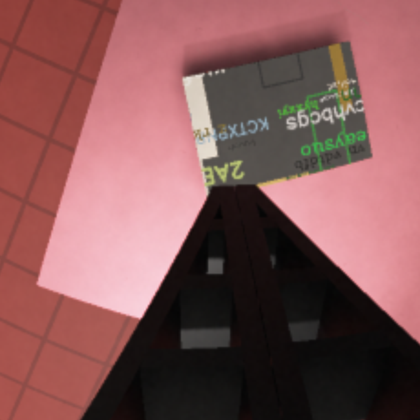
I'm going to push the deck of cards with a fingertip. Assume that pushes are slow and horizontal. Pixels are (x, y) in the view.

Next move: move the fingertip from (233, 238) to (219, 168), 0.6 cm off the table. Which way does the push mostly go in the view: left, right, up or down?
up

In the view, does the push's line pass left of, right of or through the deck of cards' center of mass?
Left of it

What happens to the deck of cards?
It slides, and turns clockwise by about 15° (seen from above).
